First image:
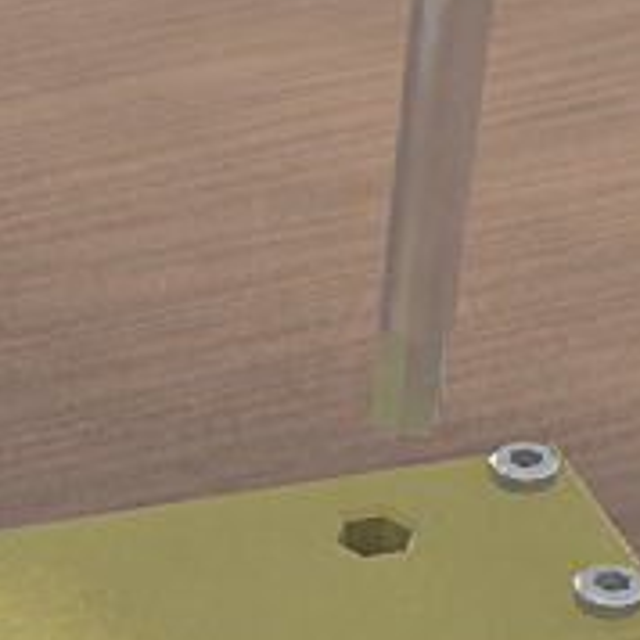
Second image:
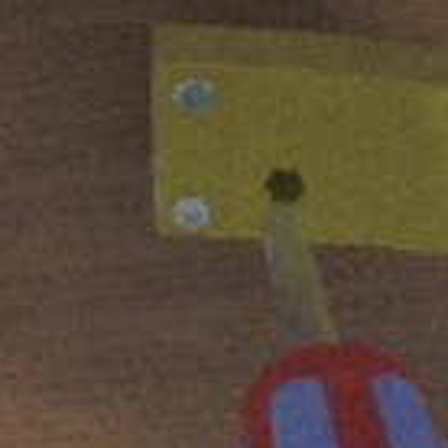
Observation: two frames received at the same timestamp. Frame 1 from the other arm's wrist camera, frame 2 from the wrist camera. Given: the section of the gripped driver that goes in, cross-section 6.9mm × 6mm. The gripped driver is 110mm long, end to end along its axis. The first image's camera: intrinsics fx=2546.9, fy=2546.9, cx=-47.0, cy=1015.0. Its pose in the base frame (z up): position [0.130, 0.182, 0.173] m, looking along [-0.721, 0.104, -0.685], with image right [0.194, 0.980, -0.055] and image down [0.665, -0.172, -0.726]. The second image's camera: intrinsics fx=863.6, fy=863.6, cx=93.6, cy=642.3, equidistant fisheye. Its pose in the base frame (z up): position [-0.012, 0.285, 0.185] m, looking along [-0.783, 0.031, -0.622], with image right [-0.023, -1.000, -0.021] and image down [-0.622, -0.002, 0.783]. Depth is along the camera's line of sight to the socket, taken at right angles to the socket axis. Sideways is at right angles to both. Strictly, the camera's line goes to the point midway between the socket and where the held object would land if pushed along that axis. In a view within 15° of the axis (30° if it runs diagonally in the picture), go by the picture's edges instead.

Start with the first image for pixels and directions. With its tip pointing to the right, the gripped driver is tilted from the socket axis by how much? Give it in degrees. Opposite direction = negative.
-2

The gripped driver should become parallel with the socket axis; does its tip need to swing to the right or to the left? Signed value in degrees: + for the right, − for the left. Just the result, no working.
2

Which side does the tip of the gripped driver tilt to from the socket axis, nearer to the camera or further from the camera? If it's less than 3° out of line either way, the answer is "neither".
neither

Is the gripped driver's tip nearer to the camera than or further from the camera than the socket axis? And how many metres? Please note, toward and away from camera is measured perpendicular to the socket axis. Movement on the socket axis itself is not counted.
Further, 0.0029 m

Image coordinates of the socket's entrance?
[374, 530]

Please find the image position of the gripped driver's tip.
[404, 421]

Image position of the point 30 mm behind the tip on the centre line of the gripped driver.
[440, 110]

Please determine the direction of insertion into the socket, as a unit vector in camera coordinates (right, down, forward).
[0.05, 0.73, 0.69]

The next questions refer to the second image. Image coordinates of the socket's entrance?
[286, 188]

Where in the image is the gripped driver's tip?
[277, 219]

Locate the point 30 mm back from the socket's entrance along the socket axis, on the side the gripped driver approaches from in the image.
[318, 260]

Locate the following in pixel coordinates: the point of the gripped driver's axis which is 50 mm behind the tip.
[322, 381]

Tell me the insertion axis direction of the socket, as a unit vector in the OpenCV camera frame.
[0.02, -0.78, 0.62]

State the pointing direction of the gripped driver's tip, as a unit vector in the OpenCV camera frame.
[0.06, -0.78, 0.62]

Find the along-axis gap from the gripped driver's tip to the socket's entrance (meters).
0.0102 m

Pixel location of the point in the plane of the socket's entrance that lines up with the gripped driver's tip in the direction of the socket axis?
[269, 197]

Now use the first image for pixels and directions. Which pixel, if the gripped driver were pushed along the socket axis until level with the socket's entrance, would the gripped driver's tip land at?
[397, 514]

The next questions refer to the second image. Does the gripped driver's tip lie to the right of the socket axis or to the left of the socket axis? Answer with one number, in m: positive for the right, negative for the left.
-0.0035

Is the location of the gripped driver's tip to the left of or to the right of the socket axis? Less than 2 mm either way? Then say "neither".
Left
